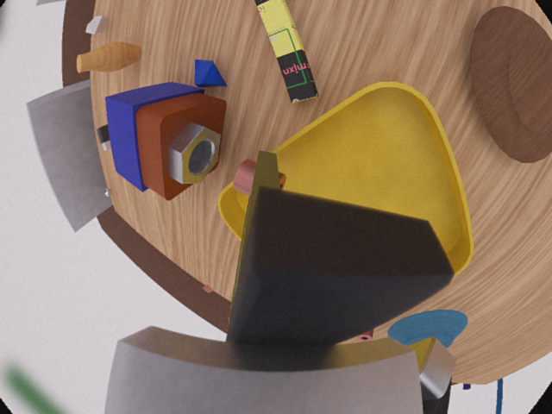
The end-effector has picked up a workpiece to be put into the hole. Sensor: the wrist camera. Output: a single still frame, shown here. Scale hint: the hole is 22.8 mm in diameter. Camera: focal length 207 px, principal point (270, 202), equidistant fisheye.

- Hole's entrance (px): (202, 157)
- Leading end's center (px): (242, 174)
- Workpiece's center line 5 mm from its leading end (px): (250, 177)
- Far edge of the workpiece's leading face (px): (248, 177)
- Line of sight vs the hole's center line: 56.6°
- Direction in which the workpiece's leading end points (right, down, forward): [-0.88, -0.42, 0.21]

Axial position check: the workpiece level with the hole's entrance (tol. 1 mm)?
No
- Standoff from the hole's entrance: 31.6 mm
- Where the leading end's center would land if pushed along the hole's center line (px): (200, 154)
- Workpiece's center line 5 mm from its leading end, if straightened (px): (250, 178)
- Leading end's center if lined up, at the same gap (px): (243, 177)

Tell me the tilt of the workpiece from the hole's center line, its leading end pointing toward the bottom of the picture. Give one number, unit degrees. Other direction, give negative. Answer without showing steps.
+1.4

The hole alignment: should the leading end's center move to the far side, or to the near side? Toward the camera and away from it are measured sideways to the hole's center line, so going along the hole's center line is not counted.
Far side
